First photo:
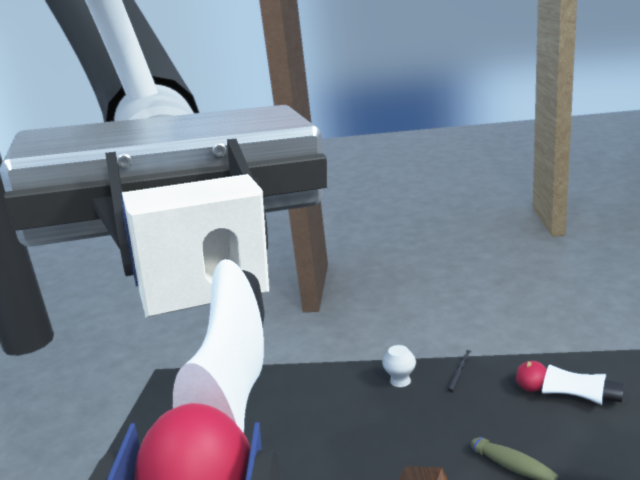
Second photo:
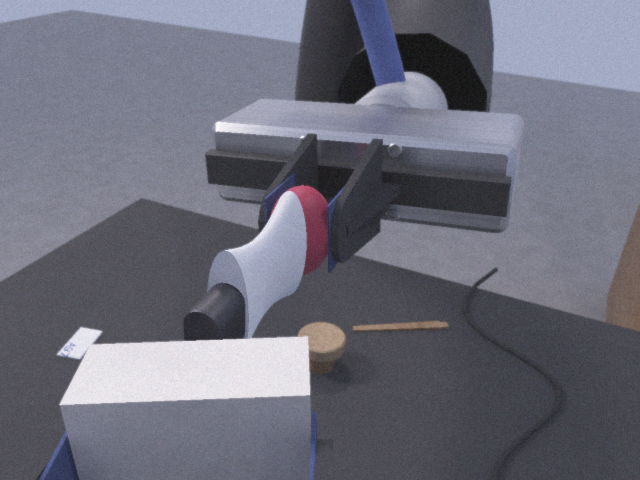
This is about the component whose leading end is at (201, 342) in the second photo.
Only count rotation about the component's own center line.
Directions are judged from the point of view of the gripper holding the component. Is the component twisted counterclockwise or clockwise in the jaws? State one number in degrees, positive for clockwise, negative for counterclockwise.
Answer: -5
